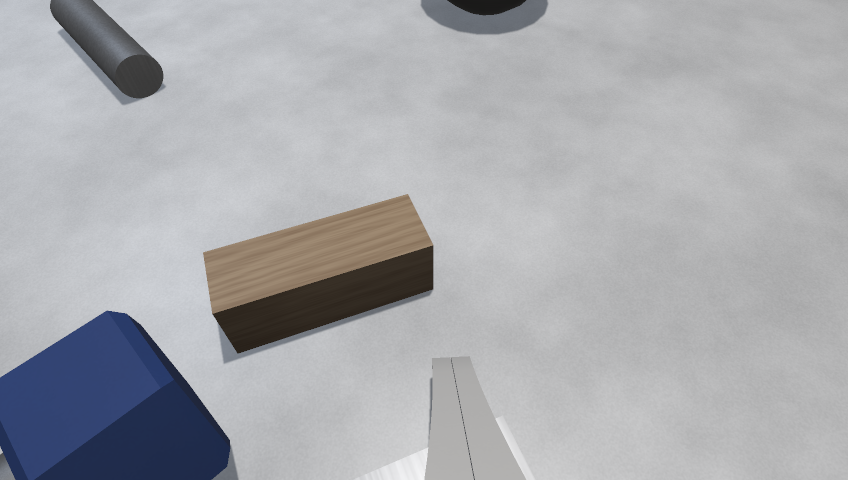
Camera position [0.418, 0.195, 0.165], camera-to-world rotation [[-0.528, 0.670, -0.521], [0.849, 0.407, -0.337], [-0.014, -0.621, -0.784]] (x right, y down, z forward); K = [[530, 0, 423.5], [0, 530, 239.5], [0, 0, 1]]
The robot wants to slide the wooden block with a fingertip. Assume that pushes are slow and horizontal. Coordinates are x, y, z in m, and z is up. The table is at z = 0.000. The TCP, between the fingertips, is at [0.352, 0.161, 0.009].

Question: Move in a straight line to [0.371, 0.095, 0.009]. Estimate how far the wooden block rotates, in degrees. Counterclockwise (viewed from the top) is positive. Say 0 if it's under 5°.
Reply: -13
